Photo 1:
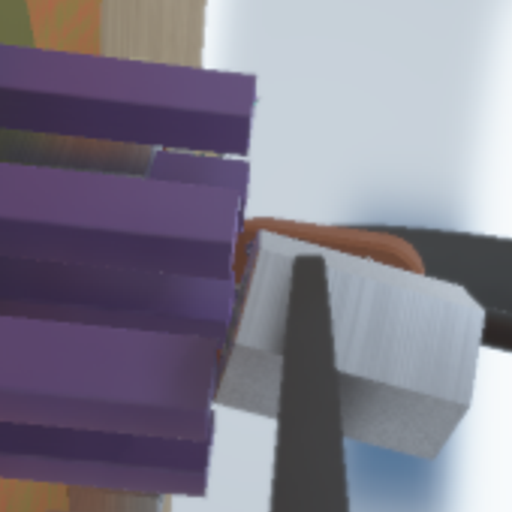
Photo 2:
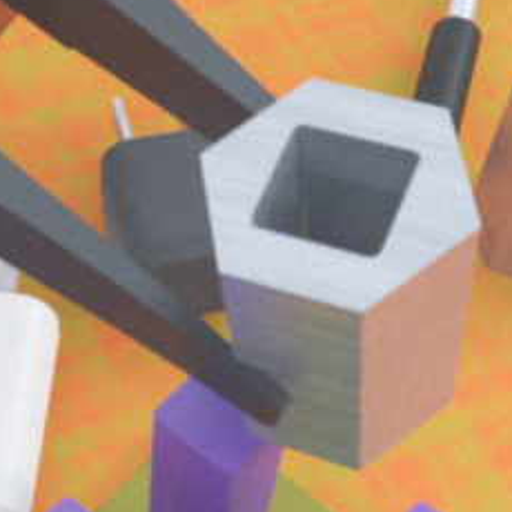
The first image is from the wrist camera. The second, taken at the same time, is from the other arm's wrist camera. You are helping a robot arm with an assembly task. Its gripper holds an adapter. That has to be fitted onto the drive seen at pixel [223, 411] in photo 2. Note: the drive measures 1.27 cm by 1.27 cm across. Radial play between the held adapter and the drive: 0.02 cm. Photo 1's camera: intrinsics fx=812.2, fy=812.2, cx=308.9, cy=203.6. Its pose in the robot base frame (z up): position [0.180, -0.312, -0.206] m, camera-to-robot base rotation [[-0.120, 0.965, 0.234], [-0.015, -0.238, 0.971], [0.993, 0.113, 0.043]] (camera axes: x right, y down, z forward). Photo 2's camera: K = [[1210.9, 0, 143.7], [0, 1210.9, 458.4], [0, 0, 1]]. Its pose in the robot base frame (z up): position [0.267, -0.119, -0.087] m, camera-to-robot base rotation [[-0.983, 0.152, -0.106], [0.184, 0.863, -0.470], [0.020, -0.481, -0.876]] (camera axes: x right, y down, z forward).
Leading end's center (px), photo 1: (236,312)
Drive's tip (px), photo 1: (211,390)
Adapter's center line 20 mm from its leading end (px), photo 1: (358,345)
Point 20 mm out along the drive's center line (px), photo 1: (334,403)
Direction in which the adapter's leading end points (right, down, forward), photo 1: [-0.96, -0.28, -0.11]
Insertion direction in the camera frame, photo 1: [-0.99, -0.11, -0.04]
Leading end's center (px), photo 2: (338,368)
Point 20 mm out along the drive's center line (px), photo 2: (237,315)
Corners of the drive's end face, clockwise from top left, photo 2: (149,414), (216,350), (296,408), (230,476)
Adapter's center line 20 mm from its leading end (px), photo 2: (336,276)
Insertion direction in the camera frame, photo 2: [-0.02, 0.48, 0.88]
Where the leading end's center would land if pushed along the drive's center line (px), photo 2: (334,380)
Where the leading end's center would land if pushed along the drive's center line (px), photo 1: (219,310)

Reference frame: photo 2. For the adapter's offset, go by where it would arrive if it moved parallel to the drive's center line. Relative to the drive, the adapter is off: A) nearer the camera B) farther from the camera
B

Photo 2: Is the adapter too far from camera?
Yes

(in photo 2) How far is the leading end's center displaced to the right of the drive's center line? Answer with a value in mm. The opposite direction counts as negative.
+12.5

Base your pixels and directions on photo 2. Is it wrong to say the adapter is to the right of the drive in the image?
No

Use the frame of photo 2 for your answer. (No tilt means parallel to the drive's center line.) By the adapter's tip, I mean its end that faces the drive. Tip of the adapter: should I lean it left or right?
Left.

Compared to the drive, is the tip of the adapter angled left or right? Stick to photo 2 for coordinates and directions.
Right.

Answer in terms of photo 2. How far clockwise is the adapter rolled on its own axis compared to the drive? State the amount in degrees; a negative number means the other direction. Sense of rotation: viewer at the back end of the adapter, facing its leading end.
-17

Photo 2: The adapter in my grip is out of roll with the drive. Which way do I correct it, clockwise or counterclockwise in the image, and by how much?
Clockwise, by 17°.

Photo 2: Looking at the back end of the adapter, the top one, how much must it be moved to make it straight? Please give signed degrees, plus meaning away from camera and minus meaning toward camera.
+5°

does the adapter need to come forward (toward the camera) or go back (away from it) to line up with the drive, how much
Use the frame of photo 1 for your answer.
back, 7.9 mm

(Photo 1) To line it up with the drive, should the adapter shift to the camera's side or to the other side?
the other side
